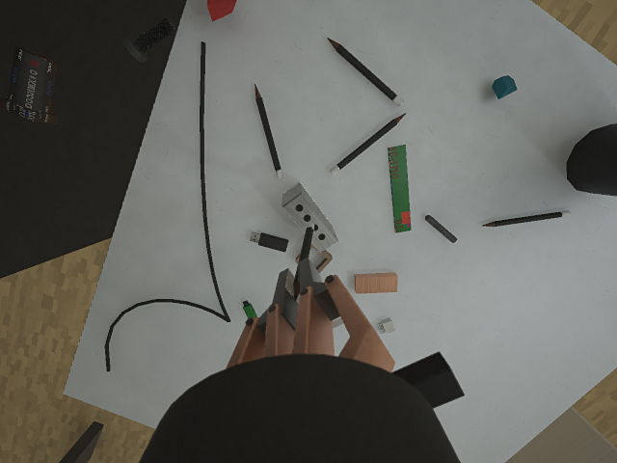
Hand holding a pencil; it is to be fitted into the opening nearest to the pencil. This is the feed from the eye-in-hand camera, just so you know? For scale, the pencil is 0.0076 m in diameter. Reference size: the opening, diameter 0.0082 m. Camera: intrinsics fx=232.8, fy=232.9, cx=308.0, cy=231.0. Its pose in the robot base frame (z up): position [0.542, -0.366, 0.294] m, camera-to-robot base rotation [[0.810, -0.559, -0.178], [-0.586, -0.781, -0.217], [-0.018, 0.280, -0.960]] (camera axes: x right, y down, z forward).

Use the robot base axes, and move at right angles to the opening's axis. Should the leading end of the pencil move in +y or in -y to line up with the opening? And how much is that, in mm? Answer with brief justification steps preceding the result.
Move right ≈ -1.9 mm, along [0.91, -0.40, -0.07]
Move away from the camera ≈ -2.2 mm, along [-0.40, -0.90, -0.15]
y: -1.9 × -0.4 + -2.2 × -0.9 = 2.7 mm
So: 2.7 mm +y
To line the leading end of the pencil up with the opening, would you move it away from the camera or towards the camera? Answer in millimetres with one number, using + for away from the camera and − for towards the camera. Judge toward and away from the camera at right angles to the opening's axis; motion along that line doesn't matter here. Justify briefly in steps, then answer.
Leading end at (310, 225), opening at (307, 218)
Gap along the axis ≈ 15.3 mm
Pushed straight in, it lands at (309, 219)
Its miss has a component of 1.9 px away from the camera
Scale that way ≈ 0.87 px/mm
Offset = 1.9 / 0.87 = 2.2 mm
So: -2.2
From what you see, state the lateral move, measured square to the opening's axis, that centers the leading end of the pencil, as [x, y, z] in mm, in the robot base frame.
[-0.9, 2.7, 0.5]
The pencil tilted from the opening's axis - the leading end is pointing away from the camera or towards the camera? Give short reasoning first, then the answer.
Leading end at (310, 225)
50 mm back along its center line: (305, 252)
If it were straight, that would be at (316, 248)
The difference has a component of 1.6 px away from the camera
At about 1.07 px/mm, that's 1.6 / 1.07 = 1.5 mm
Its back end leans asin(1.5 / 50) = 2° that way, so its leading end points towards the camera
So: towards
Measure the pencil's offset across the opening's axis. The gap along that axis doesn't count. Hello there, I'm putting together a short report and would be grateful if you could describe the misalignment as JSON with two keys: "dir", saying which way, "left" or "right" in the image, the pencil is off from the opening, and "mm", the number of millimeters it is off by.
{"dir": "right", "mm": 1.9}
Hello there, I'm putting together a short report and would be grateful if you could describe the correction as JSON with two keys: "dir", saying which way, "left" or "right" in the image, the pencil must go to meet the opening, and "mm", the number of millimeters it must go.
{"dir": "left", "mm": 1.9}
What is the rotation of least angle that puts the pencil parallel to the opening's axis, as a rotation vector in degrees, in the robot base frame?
[3, 11, 2]
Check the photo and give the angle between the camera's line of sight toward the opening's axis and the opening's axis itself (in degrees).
21
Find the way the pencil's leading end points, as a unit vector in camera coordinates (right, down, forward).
[0.10, -0.47, 0.88]
